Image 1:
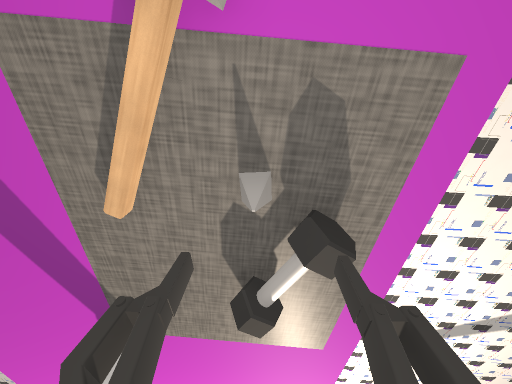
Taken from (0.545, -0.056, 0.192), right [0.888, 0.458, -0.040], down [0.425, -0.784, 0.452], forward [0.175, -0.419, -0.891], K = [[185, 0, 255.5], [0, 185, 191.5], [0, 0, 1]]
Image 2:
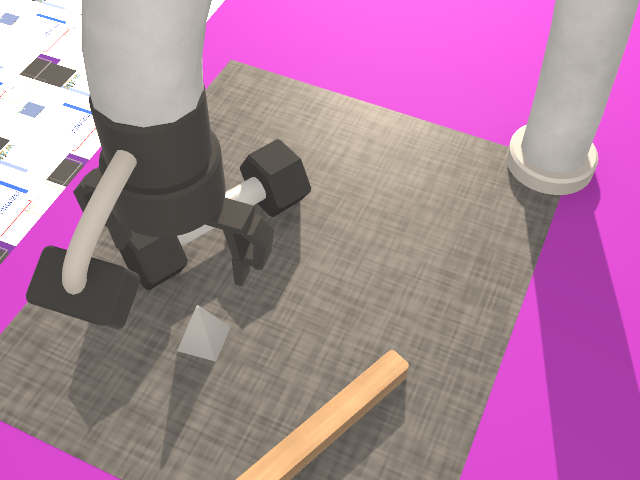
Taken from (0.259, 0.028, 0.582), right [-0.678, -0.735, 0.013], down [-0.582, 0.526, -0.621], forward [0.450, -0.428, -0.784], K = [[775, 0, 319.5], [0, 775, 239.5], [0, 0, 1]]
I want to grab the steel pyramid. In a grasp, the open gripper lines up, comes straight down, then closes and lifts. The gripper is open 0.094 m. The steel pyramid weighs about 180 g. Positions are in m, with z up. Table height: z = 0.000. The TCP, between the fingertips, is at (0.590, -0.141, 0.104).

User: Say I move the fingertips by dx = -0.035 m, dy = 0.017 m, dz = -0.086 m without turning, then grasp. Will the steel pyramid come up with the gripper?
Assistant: No.

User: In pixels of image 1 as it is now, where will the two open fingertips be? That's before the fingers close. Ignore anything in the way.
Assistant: (194, 171) and (288, 171)
